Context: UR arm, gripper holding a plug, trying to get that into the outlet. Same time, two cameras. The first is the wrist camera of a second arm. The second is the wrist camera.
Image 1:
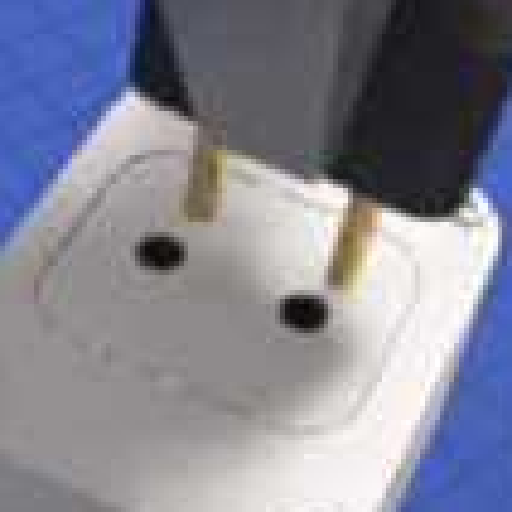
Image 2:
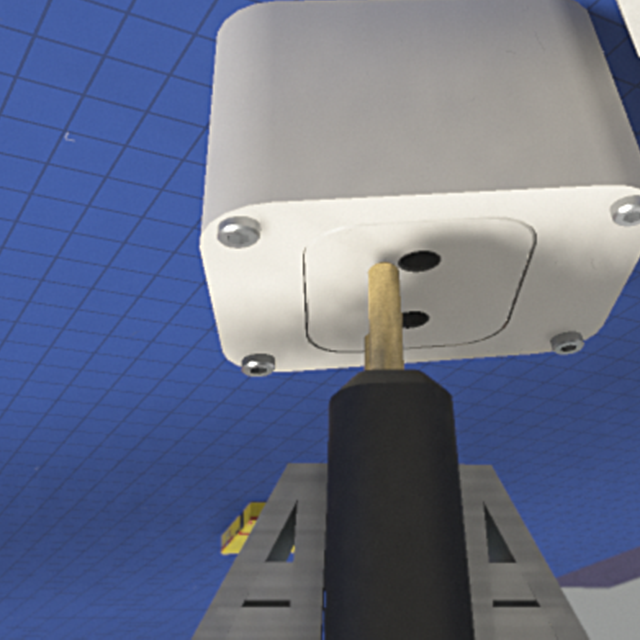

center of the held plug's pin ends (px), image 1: [269, 244]
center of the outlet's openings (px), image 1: [231, 282]
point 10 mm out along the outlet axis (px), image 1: [238, 227]
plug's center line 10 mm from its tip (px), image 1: [284, 187]
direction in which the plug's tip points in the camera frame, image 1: [-0.18, 0.65, 0.74]
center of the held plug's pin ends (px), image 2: [380, 303]
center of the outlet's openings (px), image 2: [414, 292]
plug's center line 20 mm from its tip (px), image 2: [385, 448]
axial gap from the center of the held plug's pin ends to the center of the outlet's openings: 2 mm
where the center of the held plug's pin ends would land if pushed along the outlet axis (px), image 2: [379, 287]
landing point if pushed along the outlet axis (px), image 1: [267, 258]
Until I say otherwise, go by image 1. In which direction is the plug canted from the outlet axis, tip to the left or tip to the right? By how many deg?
left, 4.6°
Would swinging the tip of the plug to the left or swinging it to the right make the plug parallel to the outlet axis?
right
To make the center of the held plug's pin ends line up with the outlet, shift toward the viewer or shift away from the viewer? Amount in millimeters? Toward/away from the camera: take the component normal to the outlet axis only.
toward, 4 mm
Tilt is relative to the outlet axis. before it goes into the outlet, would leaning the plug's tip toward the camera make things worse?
yes
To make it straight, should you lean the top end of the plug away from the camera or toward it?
toward
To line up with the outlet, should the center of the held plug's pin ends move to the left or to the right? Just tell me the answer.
left
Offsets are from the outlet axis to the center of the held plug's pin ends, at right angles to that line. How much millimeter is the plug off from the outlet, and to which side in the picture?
4 mm to the right
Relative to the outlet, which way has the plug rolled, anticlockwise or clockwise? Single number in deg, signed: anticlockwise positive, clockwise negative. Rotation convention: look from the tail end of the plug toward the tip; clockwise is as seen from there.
0.0
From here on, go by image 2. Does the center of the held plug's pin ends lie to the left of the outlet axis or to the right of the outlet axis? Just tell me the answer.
left
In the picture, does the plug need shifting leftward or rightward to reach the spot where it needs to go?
It needs shifting rightward.
